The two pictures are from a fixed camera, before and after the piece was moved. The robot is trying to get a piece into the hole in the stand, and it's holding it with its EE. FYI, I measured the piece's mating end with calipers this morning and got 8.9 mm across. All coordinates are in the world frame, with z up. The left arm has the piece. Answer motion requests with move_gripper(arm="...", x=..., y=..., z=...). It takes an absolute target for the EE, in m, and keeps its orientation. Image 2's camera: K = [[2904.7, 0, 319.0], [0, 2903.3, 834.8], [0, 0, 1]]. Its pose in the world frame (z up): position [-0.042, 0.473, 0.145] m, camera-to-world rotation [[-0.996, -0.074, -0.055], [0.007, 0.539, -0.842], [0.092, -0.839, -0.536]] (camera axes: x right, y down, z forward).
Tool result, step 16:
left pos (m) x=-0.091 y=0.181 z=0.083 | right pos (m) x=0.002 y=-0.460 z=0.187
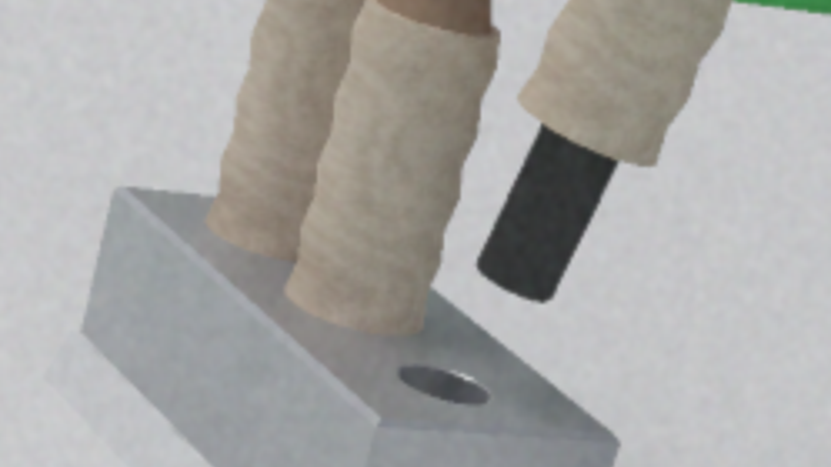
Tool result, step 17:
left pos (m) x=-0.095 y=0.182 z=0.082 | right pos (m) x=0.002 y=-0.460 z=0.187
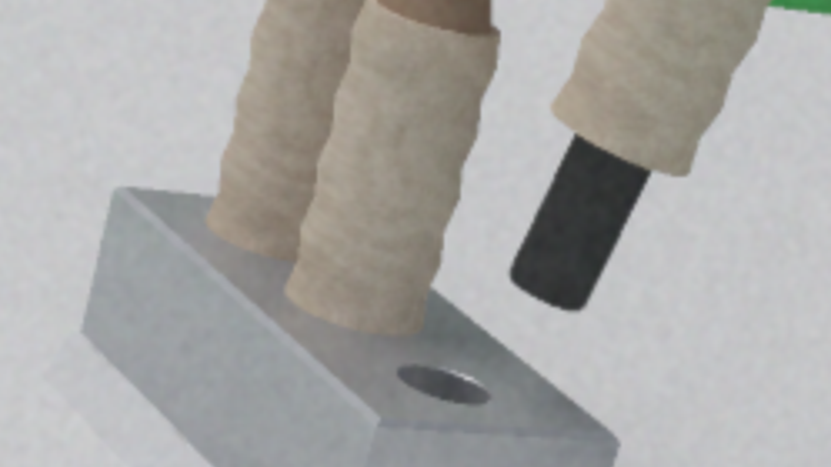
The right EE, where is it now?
x=0.002 y=-0.460 z=0.187
